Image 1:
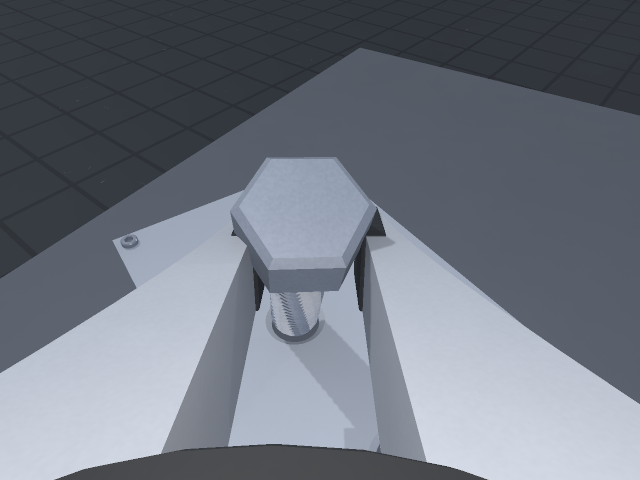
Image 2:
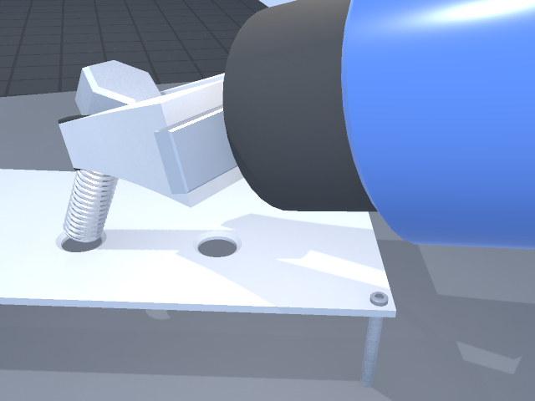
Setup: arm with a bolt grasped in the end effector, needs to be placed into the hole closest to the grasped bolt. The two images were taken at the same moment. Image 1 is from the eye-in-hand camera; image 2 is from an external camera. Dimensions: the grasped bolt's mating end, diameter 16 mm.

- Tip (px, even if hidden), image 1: [294, 314]
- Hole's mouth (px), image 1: [295, 319]
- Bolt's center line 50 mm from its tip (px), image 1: [300, 253]
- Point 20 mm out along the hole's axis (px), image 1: [293, 280]
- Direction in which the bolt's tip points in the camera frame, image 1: [-0.08, 0.43, 0.90]
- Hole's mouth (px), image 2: [81, 238]
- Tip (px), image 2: [82, 230]
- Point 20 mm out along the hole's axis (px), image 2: [76, 196]
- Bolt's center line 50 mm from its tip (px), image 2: [109, 132]
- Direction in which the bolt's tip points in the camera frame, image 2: [-0.37, 0.75, 0.55]
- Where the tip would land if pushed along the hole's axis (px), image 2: [83, 240]
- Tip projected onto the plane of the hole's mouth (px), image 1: [295, 322]

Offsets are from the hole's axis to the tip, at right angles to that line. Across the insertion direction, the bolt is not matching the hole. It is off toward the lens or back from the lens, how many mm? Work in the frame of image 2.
Toward the lens, 1.2 mm.

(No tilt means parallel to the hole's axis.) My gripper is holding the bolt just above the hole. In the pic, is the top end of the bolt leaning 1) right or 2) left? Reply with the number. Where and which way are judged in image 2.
1

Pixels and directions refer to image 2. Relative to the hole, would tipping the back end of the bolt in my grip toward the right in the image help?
No

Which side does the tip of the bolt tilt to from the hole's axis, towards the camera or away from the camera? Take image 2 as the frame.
Away
